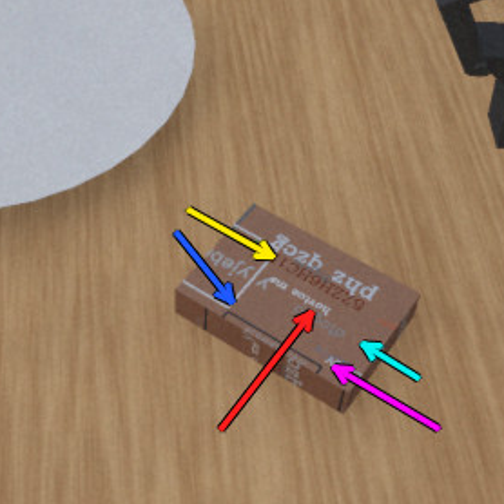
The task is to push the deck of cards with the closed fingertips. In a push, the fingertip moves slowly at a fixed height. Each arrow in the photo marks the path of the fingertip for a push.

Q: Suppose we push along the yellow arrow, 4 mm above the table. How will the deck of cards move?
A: It slides, and turns clockwise by about 15° (seen from above).
